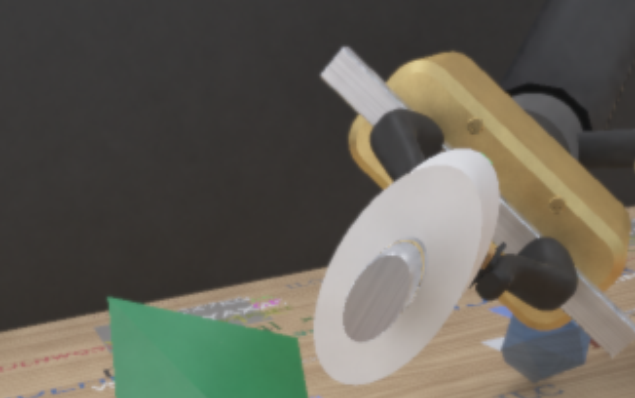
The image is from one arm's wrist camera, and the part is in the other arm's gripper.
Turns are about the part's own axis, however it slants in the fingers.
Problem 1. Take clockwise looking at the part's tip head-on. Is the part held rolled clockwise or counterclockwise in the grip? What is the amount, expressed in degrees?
Counterclockwise, 14 degrees
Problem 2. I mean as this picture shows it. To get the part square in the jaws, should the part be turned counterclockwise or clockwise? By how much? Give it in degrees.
Clockwise, 14 degrees
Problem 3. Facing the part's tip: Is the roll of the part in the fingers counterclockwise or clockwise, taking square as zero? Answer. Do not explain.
Counterclockwise
